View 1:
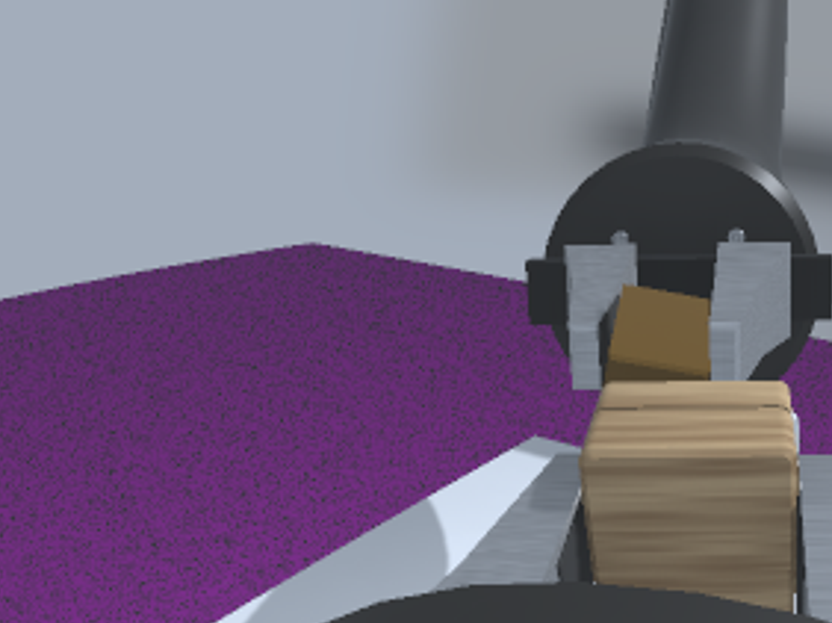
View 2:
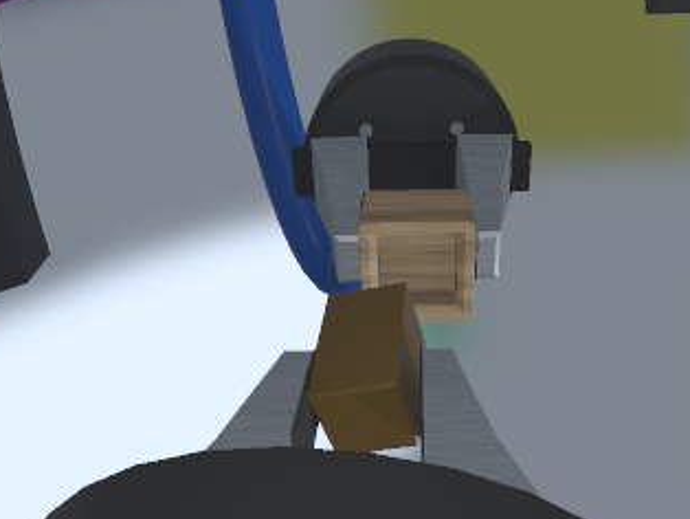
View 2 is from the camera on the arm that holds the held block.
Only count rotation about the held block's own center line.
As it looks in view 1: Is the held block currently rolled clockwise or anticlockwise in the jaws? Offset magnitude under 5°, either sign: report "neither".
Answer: Clockwise
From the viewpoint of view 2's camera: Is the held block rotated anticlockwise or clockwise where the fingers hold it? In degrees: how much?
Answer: 13° anticlockwise
